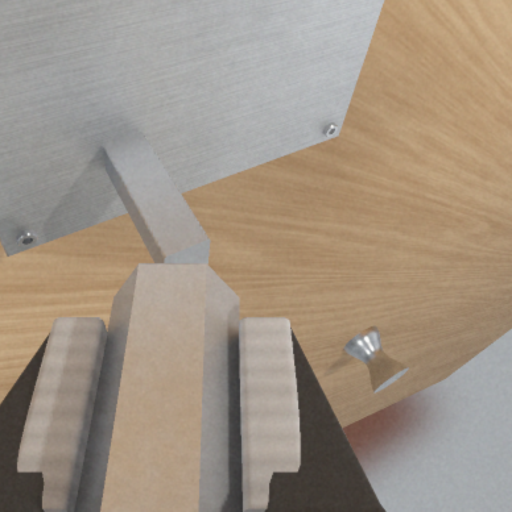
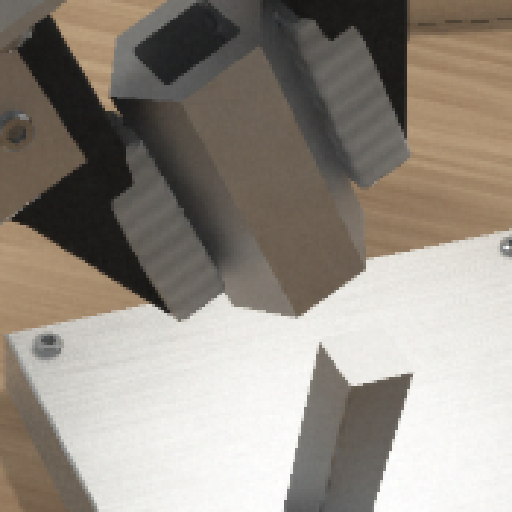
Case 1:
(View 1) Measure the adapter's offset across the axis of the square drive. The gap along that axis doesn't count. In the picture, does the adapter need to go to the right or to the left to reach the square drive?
It needs to go to the right.

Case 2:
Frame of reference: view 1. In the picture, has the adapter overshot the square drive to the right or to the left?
It has overshot to the left.

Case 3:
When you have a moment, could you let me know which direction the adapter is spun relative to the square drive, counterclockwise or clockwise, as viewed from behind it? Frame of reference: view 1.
Counterclockwise

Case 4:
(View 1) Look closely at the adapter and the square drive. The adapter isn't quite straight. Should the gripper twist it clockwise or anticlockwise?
clockwise

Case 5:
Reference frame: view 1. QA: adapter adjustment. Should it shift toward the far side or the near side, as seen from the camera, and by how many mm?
Far side, 10.6 mm

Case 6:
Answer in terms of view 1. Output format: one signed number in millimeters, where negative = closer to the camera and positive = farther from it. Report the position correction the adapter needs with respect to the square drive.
10.6

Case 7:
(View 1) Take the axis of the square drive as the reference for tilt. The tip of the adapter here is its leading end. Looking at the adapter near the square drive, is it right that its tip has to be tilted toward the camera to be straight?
Yes

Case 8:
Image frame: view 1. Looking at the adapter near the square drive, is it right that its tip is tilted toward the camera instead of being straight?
No

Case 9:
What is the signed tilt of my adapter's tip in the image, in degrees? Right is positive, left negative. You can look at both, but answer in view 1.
26°
